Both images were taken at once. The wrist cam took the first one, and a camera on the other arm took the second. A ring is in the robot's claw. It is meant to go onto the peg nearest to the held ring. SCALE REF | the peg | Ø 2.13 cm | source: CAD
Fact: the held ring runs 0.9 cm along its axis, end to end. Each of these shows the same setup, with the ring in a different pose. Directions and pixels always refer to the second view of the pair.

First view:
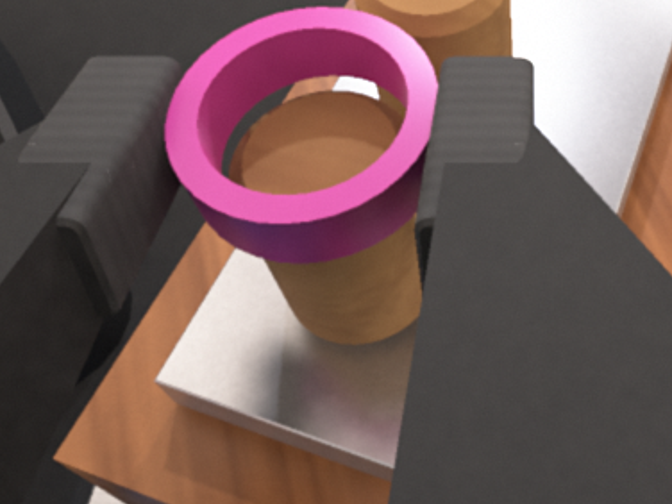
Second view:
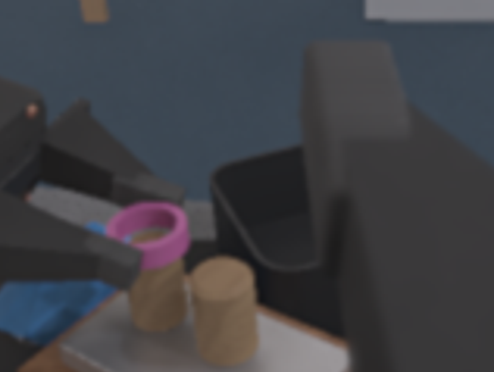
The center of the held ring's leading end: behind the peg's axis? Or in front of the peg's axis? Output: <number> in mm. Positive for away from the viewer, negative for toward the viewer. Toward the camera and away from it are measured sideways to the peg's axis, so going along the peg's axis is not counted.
-0.1
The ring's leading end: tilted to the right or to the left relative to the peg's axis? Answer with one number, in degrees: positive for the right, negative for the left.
0.0
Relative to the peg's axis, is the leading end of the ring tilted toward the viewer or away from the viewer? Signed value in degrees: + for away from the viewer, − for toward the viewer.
0.0
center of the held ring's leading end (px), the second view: [149, 245]
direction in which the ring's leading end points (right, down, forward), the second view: [0.10, 0.91, 0.41]

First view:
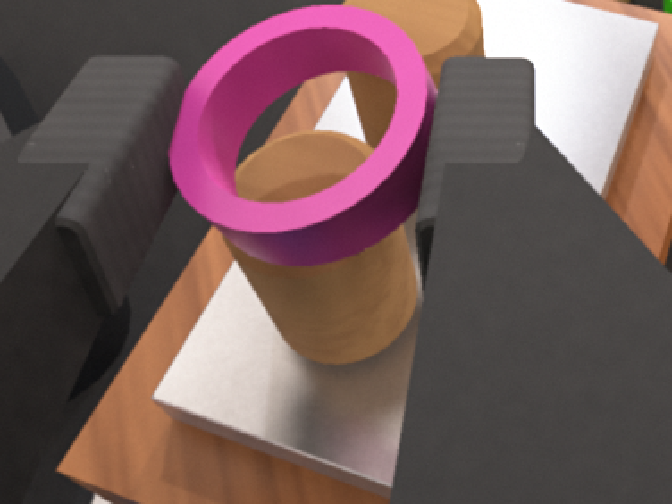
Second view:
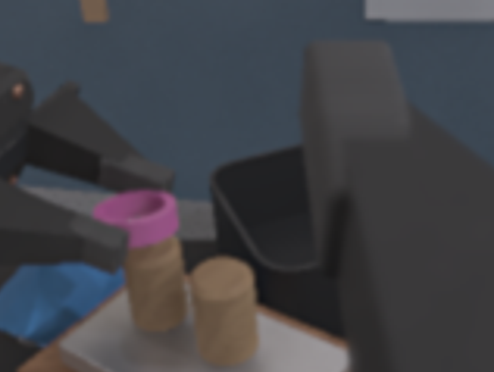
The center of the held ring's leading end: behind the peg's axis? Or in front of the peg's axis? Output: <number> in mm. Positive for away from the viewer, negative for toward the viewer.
-4.0
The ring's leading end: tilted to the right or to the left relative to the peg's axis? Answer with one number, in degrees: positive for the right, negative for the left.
-1.7
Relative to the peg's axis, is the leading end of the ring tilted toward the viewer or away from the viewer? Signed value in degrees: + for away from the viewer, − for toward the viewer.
-10.2
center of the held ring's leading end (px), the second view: [137, 230]
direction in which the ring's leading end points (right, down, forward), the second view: [0.10, 0.96, 0.24]

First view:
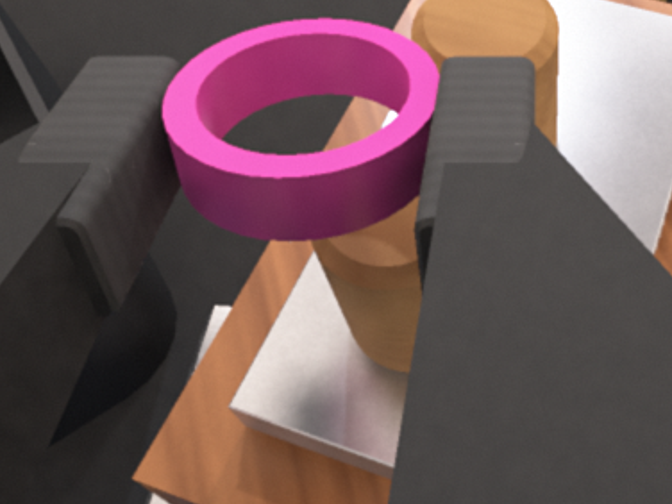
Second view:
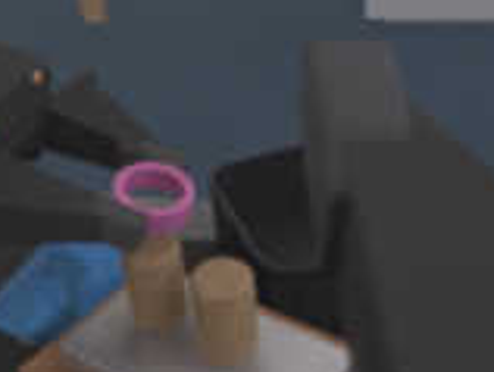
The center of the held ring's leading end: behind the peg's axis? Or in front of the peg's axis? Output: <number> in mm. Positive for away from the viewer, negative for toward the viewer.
6.3
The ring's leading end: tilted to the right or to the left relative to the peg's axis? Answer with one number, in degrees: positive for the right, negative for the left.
-13.3
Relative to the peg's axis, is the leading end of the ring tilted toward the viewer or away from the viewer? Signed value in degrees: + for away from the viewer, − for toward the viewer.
10.3
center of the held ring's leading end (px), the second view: [151, 206]
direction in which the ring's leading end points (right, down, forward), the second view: [-0.16, 0.84, 0.53]

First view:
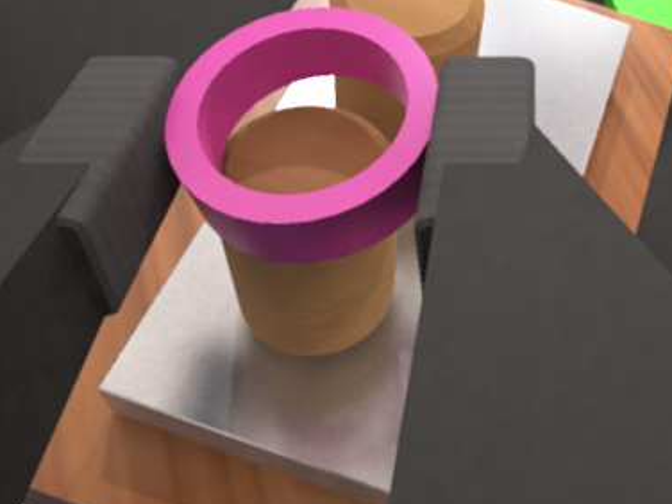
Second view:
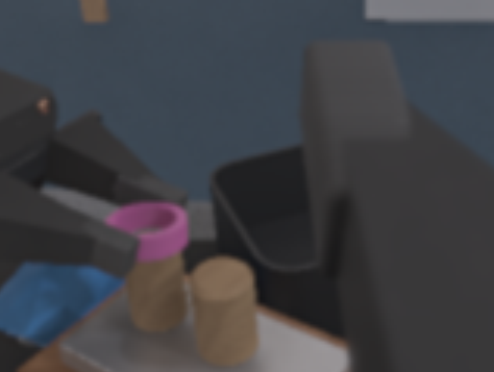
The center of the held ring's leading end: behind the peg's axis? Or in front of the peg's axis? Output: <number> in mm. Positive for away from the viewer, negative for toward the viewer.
-1.8
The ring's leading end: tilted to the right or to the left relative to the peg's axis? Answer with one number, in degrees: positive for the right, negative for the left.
-4.1
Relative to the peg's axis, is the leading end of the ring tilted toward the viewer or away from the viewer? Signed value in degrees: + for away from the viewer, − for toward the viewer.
-7.9
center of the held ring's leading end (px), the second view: [147, 242]
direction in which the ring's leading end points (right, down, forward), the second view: [0.05, 0.96, 0.27]
